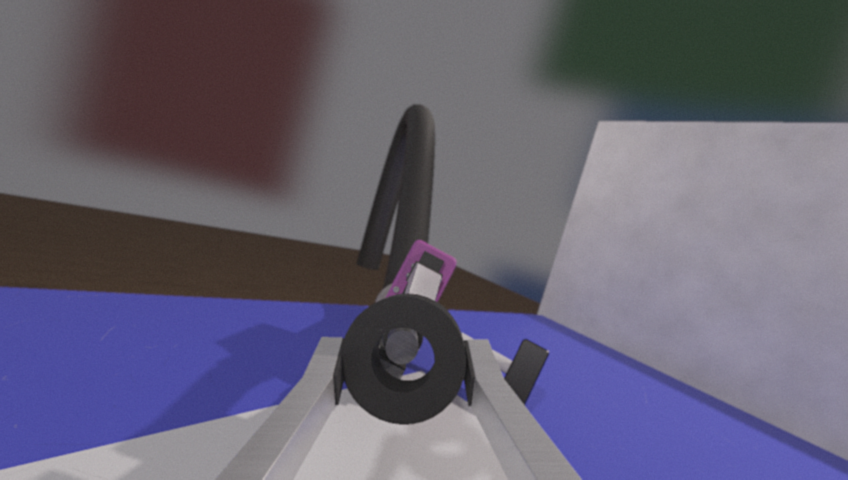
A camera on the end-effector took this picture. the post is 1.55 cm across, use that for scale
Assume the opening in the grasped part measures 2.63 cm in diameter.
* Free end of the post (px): (402, 347)
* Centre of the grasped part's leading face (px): (407, 350)
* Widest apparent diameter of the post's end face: 34 px
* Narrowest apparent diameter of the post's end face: 33 px
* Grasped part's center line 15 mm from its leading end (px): (403, 358)
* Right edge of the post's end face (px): (418, 347)
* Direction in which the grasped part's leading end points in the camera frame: [0.08, 0.06, 1.00]
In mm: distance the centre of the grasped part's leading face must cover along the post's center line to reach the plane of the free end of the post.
Unclear from nearly end-on: about 0 to 10 mm. A look from the side would help.
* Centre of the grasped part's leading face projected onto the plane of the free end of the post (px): (407, 348)
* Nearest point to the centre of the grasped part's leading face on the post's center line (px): (402, 349)
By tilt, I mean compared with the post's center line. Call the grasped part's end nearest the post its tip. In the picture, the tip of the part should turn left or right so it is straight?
left
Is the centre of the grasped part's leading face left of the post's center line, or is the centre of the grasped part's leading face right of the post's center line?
Right
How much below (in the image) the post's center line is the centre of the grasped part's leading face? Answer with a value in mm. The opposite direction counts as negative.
1
